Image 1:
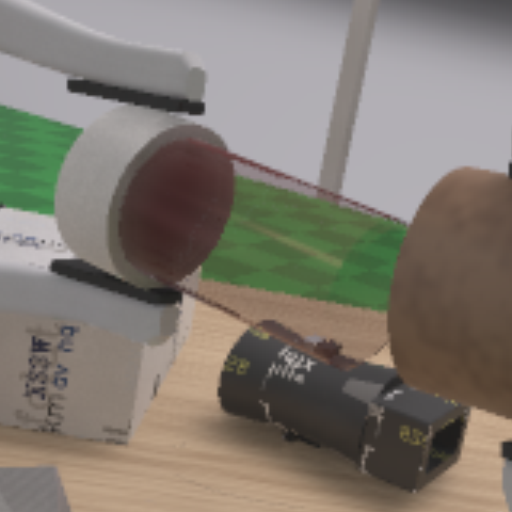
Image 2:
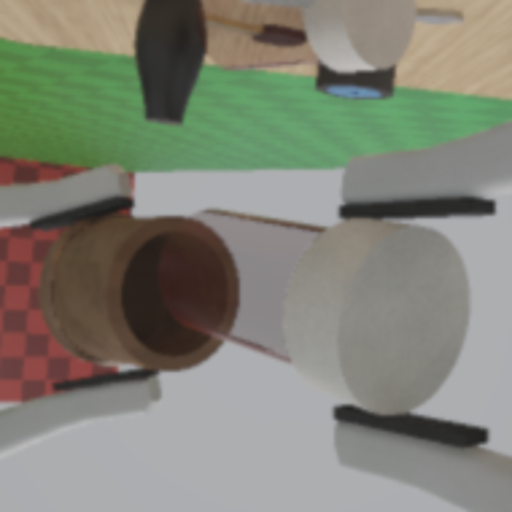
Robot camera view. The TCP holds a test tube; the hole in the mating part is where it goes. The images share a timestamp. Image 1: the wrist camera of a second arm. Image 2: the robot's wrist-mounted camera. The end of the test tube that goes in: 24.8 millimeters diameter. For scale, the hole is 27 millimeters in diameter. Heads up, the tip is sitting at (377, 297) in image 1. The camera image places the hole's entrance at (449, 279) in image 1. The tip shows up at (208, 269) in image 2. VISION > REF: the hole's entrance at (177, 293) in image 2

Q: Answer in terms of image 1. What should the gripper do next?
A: Tilt the test tube's back end 7° toward the bottom of the picture, pivoting on its tip. Move the test tube 5 mm toward the top of the picture and 1 mm nearer to the camera. Then push it straight in.
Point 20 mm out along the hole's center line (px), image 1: (338, 250)
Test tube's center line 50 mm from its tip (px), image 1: (145, 194)
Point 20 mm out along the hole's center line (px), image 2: (232, 297)
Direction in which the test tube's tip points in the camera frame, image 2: [-0.64, -0.16, 0.75]
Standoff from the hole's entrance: 12 mm
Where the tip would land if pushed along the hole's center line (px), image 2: (177, 268)
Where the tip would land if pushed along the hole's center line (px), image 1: (443, 315)
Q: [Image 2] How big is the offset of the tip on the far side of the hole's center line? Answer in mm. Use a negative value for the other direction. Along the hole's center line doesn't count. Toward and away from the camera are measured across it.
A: 0
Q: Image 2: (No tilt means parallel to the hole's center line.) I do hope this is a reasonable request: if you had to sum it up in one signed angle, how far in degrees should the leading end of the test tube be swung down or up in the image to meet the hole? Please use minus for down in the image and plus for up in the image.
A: -8°
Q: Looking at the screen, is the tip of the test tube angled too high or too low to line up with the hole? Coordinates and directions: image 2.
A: Too high
